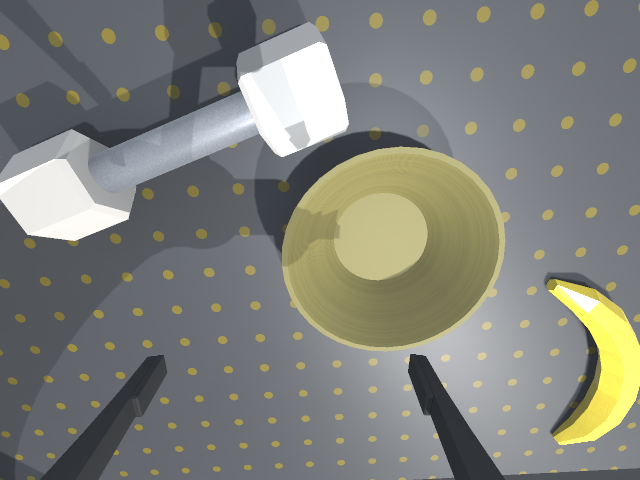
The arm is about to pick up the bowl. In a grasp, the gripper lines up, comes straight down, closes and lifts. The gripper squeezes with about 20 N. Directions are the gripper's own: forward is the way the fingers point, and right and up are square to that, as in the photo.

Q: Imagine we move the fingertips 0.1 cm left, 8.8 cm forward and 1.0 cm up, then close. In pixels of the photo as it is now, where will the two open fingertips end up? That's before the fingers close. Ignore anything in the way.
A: (221, 251) and (371, 251)

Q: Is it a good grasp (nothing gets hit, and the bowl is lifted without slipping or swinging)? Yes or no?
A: No
